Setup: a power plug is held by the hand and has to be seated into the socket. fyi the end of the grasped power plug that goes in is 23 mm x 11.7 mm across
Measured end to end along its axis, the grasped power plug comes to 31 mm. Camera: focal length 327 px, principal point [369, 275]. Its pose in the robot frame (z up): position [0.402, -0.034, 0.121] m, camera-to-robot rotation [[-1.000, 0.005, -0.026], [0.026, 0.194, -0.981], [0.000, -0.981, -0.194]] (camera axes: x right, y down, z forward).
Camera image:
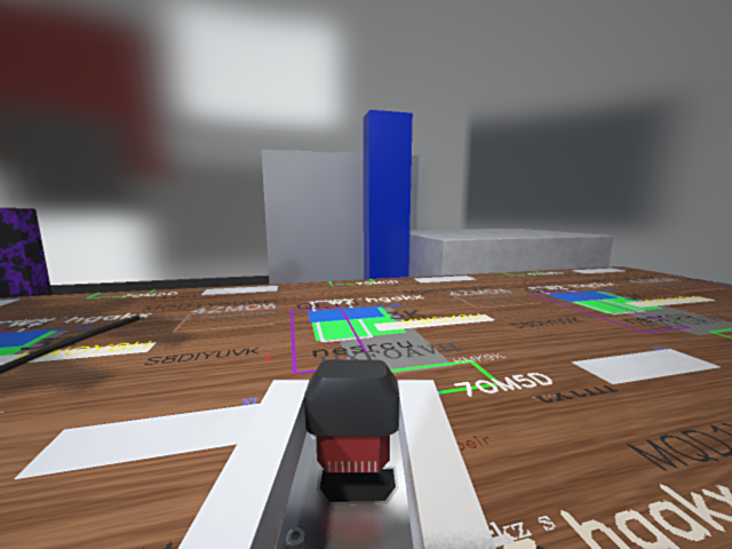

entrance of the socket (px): [357, 484]
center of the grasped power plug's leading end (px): [353, 458]
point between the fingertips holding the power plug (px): [353, 397]
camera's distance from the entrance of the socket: 12.1 cm
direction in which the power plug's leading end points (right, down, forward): [0.00, 0.98, 0.19]
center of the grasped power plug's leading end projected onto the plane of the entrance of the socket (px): [353, 476]

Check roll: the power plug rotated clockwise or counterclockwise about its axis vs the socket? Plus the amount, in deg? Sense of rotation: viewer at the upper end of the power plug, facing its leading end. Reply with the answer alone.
1° clockwise

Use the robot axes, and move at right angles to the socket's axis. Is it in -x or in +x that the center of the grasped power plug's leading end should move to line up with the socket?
-x

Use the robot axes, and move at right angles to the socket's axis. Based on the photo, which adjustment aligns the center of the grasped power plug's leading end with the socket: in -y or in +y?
+y

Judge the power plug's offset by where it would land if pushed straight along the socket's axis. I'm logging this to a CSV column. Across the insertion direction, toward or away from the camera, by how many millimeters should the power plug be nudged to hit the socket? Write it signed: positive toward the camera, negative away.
3

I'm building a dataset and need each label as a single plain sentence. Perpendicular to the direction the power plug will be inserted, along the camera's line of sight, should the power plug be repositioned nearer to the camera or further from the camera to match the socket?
It should be repositioned nearer to the camera.

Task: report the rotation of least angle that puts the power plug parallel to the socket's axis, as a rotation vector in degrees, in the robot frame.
[0, 0, 0]

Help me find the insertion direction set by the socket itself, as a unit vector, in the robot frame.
[0.00, 0.00, -1.00]

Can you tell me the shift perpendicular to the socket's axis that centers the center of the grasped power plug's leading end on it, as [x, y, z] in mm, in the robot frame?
[-1.4, 3.4, 0.0]
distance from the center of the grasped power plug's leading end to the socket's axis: 4 mm
